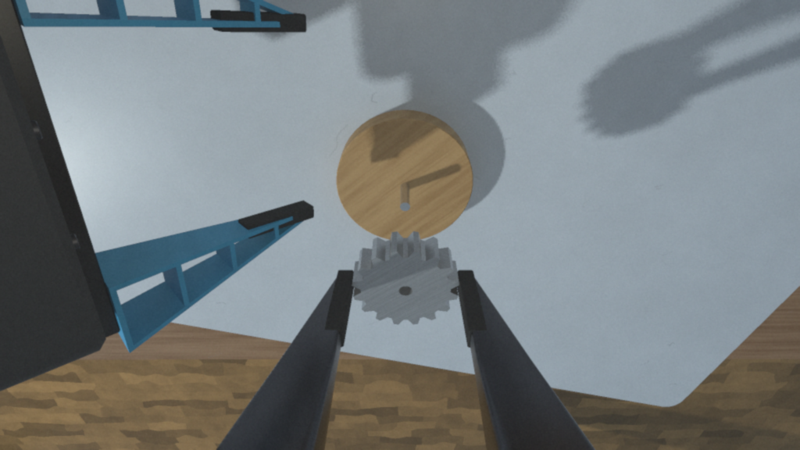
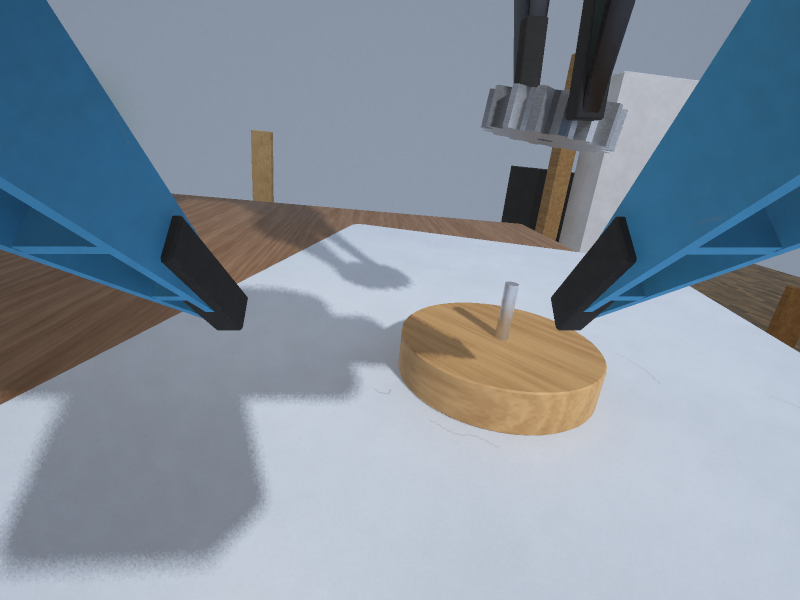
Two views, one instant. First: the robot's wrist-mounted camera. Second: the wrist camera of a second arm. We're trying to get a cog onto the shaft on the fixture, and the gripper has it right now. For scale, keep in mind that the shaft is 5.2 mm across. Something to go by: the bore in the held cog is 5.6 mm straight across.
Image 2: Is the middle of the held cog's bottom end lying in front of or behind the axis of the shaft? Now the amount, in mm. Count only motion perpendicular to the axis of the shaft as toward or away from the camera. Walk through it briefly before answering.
Image 2: leading end at [544, 140], shaft at [512, 283]
Image 1: leading end at [405, 270], shaft at [405, 206]
Let g be the gap along the axis, d the offset away from image 2's camera, and s the offset to the right in image 2
s ≈ 1.2 mm
In image 2 it looks 48.9 mm out along the axis: 0.96 g + 0.27 d = 48.9
In image 1 it looks 0.1 mm across the axis (right is positive): 0.93 d - 0.37 s = 0.1
Solving: g = 50.8 mm, d = 0.6 mm
=> Behind, 0.6 mm
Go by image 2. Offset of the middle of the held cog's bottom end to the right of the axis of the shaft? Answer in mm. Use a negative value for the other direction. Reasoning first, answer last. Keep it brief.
Leading end at [544, 140], shaft at [512, 283]
Gap along the axis ≈ 50.6 mm
Pushed straight on, it lands at [515, 283]
Its miss has a component of 3.4 px to the right
Scale that way ≈ 2.74 px/mm
Offset = 3.4 / 2.74 = 1.2 mm
=> 1.2
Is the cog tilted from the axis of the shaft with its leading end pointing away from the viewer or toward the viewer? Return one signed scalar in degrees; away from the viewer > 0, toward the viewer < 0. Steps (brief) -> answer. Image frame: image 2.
If it were straight, the cog would be seen about 93° from end-on
It's seen about 95° from end-on
Its tail end leans 95 - 93 = 2° away from the viewer, so its leading end points toward the viewer
=> -2
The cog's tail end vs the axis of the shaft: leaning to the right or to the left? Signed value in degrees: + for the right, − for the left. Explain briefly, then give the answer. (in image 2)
Leading end at [544, 140]
10 mm back along its center line: [554, 107]
If it were straight, that would be at [551, 107]
The difference has a component of 2.8 px to the right
At about 3.2 px/mm, that's 2.8 / 3.2 = 0.9 mm
Its tail end leans asin(0.9 / 10) = 5° that way, so its leading end points to the left
=> 5
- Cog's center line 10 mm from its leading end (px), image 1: [405, 287]
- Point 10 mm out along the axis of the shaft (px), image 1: [405, 216]
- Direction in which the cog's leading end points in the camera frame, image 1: [0.00, -0.62, 0.78]
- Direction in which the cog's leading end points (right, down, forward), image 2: [-0.19, 0.93, 0.33]
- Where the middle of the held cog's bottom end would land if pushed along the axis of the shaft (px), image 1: [405, 209]
